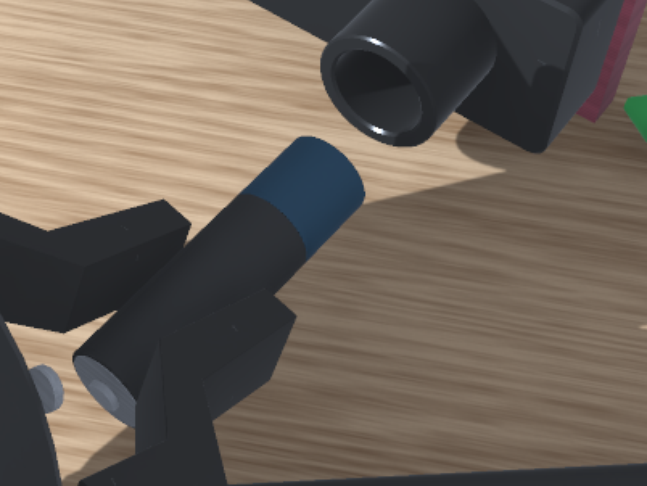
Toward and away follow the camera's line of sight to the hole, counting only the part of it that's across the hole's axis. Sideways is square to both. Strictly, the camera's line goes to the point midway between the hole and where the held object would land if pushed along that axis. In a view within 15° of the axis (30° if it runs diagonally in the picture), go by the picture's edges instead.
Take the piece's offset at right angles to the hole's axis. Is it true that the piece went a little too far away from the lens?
No

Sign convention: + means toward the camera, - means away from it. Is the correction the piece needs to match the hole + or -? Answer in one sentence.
The correction is -.

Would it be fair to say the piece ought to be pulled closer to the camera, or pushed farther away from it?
pushed

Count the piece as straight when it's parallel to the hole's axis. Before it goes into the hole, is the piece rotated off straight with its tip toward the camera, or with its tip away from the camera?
It's rotated with its tip toward the camera.

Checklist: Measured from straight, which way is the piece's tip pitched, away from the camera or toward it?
The tip is pitched 4° toward the camera.

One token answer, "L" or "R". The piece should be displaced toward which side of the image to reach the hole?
L

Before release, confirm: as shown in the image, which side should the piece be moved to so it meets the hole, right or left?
Left
